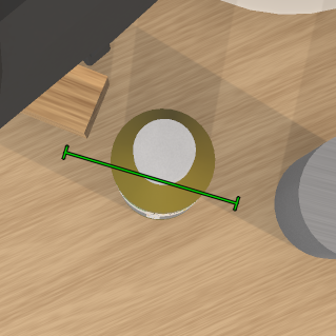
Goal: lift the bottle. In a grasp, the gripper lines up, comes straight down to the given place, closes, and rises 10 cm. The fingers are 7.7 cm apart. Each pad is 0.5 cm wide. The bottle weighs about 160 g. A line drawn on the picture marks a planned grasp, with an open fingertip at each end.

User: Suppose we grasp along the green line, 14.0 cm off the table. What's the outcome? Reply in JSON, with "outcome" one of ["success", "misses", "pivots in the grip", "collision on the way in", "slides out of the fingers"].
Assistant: {"outcome": "misses"}
